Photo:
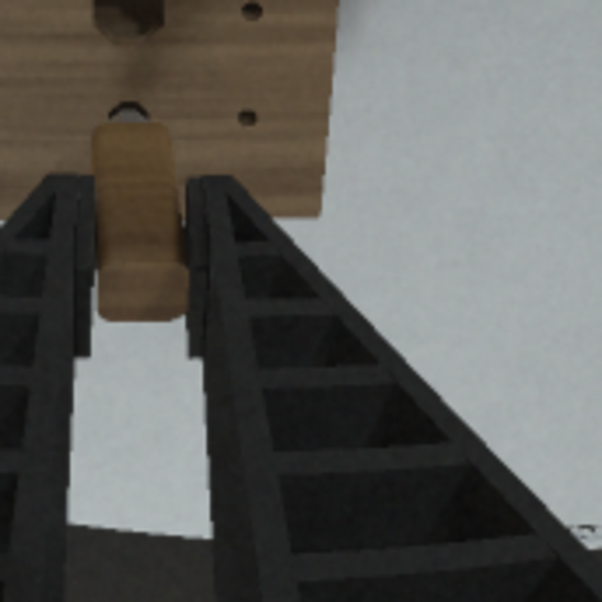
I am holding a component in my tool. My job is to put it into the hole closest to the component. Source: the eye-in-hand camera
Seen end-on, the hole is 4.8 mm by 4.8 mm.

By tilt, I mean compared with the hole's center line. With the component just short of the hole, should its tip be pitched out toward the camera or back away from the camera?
Back away from the camera

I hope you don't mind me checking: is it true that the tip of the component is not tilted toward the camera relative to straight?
No

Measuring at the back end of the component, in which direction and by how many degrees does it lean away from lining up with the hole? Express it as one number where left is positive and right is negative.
-2.9°

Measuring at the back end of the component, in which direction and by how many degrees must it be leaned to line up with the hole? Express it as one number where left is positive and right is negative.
+2.9°

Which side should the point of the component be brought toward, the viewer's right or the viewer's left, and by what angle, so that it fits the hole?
The viewer's right, 2.9°

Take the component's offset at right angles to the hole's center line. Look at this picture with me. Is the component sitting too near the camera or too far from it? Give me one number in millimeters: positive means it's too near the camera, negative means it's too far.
+1.1 mm
